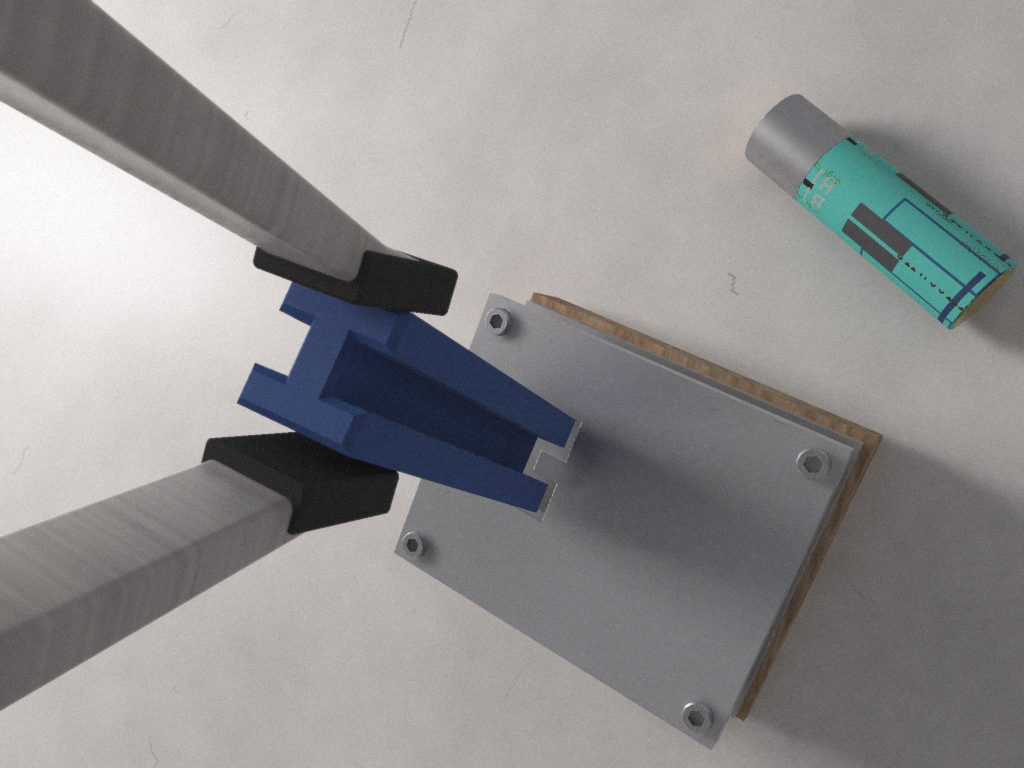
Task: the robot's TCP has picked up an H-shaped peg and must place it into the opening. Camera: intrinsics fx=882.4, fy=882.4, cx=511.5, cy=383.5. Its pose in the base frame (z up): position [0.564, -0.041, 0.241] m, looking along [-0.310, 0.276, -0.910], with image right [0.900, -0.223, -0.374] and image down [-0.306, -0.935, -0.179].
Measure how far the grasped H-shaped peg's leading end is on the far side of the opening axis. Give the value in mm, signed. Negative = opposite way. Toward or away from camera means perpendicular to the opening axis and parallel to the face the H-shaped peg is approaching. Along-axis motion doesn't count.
-3.9
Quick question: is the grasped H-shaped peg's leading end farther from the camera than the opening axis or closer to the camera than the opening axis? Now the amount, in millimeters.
3.9 mm closer
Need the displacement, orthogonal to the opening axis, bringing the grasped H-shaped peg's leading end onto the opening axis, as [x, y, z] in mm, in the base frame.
[-3.8, 0.6, -0.4]
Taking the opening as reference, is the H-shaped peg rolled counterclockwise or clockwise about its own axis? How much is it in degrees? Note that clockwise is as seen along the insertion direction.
4° counterclockwise
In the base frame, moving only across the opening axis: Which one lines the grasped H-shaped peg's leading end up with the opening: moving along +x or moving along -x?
-x
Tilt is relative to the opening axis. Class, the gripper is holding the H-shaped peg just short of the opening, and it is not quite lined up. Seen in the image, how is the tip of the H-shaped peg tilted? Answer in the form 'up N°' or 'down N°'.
down 13°
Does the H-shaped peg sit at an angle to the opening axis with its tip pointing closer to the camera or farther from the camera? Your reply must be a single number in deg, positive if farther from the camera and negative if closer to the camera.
+7
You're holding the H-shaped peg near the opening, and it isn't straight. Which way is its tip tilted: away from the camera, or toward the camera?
away
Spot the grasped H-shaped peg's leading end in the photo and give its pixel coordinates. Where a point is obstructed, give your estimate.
[515, 449]
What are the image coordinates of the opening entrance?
[515, 449]
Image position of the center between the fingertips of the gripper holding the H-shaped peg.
[375, 375]
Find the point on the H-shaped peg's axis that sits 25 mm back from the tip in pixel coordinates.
[472, 429]
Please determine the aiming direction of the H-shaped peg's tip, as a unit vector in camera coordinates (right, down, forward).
[0.36, 0.23, 0.90]
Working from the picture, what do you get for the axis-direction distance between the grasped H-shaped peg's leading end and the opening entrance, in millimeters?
7.8
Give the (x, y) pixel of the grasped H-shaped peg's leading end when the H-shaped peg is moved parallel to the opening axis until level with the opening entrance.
[530, 446]
